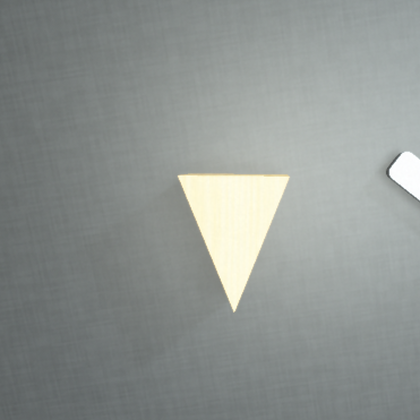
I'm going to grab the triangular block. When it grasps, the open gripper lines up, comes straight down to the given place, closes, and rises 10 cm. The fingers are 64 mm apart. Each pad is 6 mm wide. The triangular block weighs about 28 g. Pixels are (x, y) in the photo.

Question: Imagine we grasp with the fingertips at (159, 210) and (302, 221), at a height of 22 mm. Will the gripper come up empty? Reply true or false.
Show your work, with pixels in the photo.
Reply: Way in: clear.
The fingers overlap it by 12 mm from their tips.
Width at the pads: 34 mm
Once gripped, the pads press on it about 20° from head-on.
Weight: about 28 g
Center of mass: (236, 218), 2 mm horizontally from the middle of where it's gripped
The pads can hold that.
Answer: false
